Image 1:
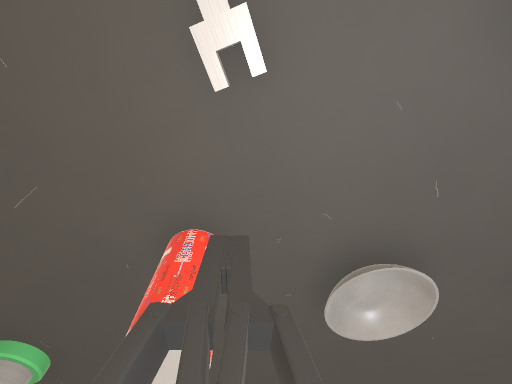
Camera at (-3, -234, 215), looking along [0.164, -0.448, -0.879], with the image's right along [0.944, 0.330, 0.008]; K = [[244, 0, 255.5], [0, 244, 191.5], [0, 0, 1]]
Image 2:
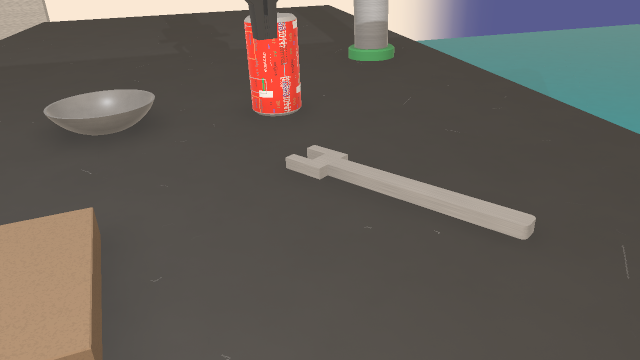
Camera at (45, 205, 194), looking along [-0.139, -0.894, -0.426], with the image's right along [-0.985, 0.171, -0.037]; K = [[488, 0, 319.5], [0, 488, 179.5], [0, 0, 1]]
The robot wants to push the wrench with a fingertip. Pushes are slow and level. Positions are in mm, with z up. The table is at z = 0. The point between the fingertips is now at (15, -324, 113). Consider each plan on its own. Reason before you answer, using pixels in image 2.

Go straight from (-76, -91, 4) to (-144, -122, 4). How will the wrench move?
Center of mass: (386, 183)
Path: (421, 228) to (487, 199)
Looking along the push, its line passes 73 mm right of the center of mass.
Pushing on the right turns it counterclockwise.
Answer: It slides, and turns counterclockwise by about 20° (seen from above).

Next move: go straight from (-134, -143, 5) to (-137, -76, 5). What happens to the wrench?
Center of mass: (386, 183)
Path: (464, 189) to (508, 228)
Looking along the push, its line passes 60 mm left of the center of mass.
Pushing on the left turns it clockwise.
Answer: It slides, and turns clockwise by about 10° (seen from above).
